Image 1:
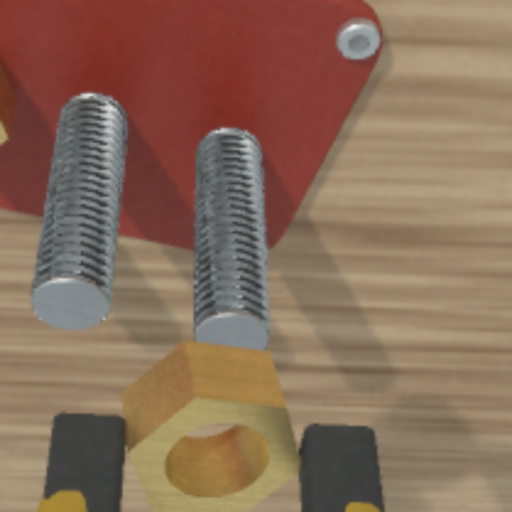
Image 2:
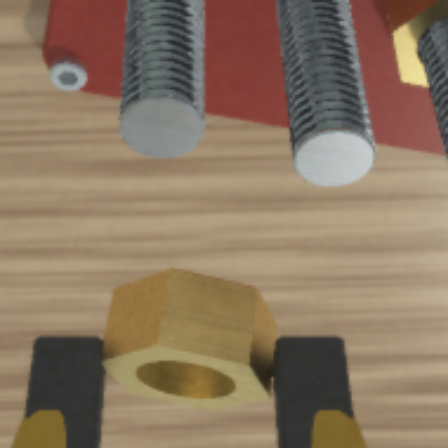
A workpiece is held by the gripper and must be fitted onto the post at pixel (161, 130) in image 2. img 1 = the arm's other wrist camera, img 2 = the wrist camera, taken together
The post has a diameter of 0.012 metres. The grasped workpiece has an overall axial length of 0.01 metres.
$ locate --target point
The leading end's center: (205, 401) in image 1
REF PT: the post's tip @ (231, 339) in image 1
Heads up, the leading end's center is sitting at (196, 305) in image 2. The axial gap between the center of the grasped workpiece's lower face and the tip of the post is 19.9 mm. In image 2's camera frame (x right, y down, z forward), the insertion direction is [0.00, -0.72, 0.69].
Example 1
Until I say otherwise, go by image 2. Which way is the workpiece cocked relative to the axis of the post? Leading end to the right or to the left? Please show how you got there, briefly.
Leading end at (196, 305)
10 mm back along its center line: (185, 378)
If it were straight, that would be at (197, 372)
The difference has a component of 11.1 px to the left
At about 8.06 px/mm, that's 11.1 / 8.06 = 1.4 mm
Its tail end leans asin(1.4 / 10) = 8° that way, so its leading end points to the right
So: Right
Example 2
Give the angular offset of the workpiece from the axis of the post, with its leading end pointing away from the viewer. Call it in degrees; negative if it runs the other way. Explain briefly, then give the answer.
If it were straight, the workpiece would be seen about 55° from end-on
It's seen about 66° from end-on
Its tail end leans 66 - 55 = 11° away from the viewer, so its leading end points toward the viewer
So: -11
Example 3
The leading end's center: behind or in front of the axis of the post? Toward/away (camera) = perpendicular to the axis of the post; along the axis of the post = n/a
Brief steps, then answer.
Image 2: leading end at (196, 305), post at (161, 130)
Image 1: leading end at (205, 401), post at (231, 339)
Let g be the gap along the axis, d the offset away from image 2's camera, and s the offset to the right in image 2
s ≈ 4.9 mm
In image 2 it looks 22.6 mm out along the axis: 0.7 g + 0.71 d - 0.02 s = 22.6
In image 1 it looks 7.8 mm out along the axis: 0.79 g - 0.61 d - 0.07 s = 7.8
Solving: g = 19.9 mm, d = 12.4 mm
So: Behind
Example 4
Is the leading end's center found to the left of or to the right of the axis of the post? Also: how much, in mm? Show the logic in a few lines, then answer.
Leading end at (196, 305), post at (161, 130)
Gap along the axis ≈ 19.9 mm
Pushed straight on, it lands at (196, 191)
Its miss has a component of 35.2 px to the right
Scale that way ≈ 7.15 px/mm
Offset = 35.2 / 7.15 = 4.9 mm
So: Right, 4.9 mm
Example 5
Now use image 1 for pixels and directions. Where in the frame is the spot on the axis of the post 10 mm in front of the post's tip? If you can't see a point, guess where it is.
(232, 394)
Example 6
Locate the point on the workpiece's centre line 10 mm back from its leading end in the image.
(217, 460)
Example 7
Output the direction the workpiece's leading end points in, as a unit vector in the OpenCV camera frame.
[-0.16, -0.57, 0.81]
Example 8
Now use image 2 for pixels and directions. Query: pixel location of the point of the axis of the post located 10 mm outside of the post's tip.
(160, 185)
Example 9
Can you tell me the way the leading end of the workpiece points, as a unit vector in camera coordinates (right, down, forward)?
[0.14, -0.84, 0.53]
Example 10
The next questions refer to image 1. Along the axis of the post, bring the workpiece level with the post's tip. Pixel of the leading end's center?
(206, 283)
